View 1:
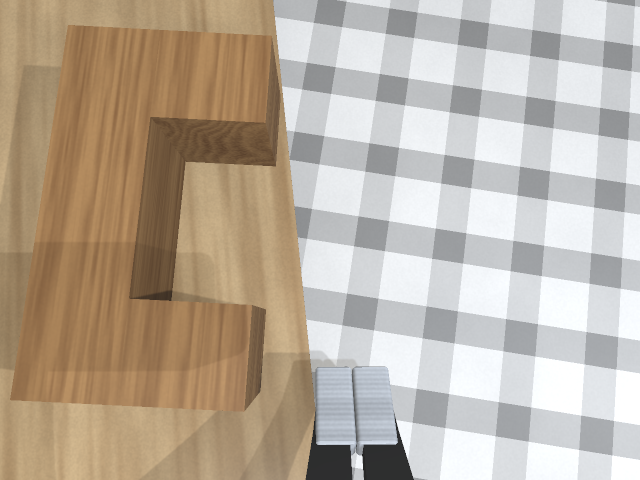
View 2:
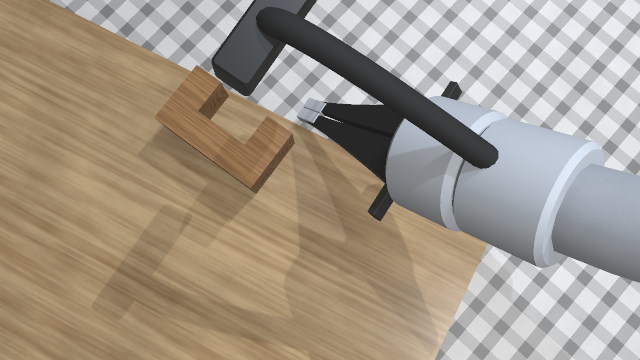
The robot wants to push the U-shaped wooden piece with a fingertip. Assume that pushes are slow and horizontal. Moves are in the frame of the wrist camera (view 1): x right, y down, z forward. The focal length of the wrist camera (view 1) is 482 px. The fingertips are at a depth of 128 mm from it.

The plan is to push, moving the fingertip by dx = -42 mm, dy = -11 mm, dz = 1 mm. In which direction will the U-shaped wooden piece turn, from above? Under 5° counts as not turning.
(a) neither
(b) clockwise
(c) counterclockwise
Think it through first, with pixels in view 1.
The push goes from [351, 373] to [195, 331].
In view 1, it goes mostly left.
The center of mass is at [154, 219].
The push's line passes below the center of mass.
Pushing left, below the center of mass, turns it clockwise.
Answer: b
